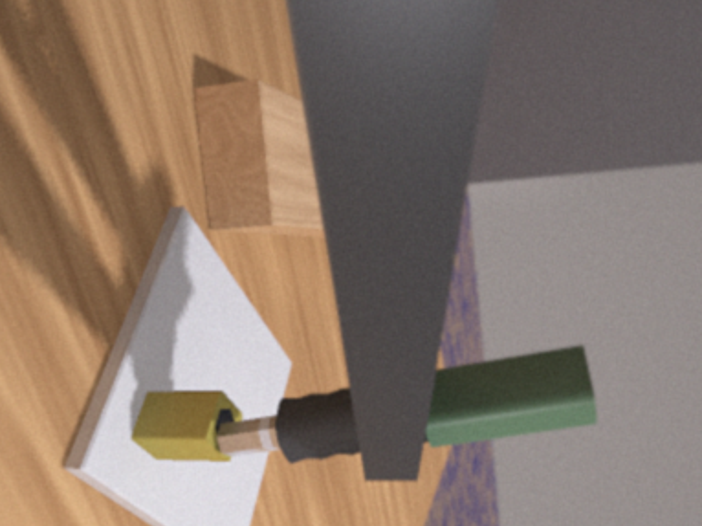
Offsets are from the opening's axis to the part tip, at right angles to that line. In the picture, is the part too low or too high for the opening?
It's too low in the picture.

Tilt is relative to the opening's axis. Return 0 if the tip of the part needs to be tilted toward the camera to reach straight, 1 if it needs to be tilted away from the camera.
1

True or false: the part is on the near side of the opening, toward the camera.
True

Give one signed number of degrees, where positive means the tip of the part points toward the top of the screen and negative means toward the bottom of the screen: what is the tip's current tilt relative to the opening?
-8.9

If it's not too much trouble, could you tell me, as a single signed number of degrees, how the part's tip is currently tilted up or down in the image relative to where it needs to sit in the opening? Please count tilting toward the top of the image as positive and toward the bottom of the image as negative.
-8.9°

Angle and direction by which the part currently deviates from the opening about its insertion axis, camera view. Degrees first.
12.5° clockwise

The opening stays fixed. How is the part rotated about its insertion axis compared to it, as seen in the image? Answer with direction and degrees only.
clockwise 12.5 degrees
